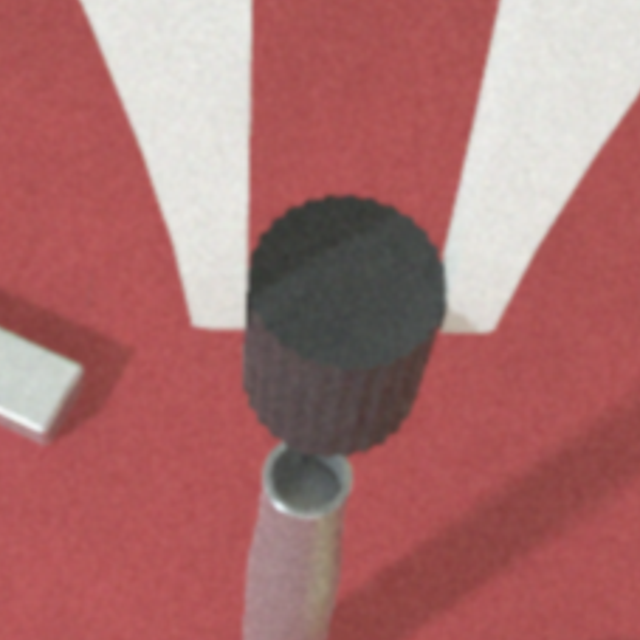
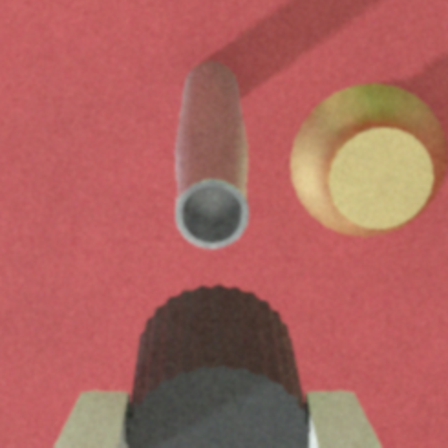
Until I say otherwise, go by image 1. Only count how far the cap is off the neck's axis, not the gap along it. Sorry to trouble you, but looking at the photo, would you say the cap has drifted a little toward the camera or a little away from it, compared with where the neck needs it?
toward

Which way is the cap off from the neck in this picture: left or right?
right

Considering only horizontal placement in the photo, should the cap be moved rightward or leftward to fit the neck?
It should be moved leftward.

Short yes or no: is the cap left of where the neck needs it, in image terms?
No
